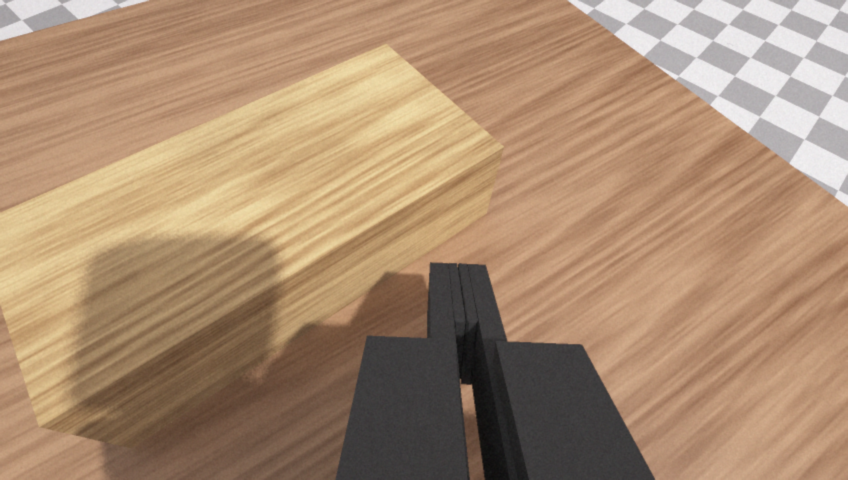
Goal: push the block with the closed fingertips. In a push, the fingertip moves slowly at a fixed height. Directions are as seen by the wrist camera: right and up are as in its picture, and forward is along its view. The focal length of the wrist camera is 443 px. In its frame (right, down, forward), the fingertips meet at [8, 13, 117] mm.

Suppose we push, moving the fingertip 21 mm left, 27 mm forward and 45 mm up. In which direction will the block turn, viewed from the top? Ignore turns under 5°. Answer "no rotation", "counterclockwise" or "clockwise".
counterclockwise

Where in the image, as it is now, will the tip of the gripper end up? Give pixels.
[386, 141]

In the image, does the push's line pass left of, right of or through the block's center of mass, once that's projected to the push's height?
Right of it
